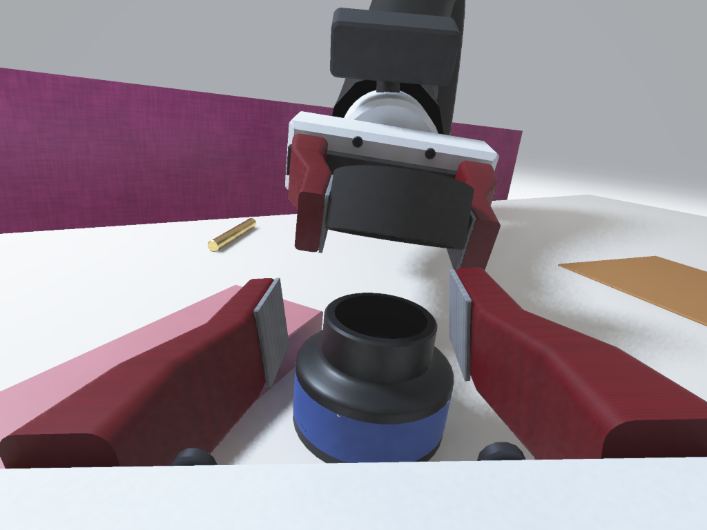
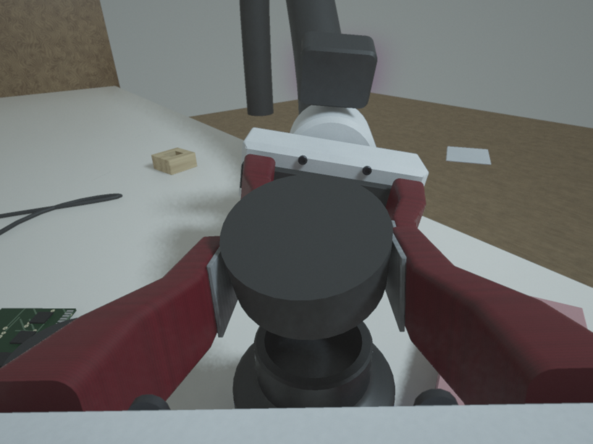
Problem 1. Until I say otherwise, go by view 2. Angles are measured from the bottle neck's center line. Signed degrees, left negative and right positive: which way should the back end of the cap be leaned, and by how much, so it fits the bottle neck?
+3°
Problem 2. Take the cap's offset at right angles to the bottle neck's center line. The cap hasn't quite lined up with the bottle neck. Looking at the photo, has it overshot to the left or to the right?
It has overshot to the left.
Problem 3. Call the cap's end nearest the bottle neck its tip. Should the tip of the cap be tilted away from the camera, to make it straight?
No
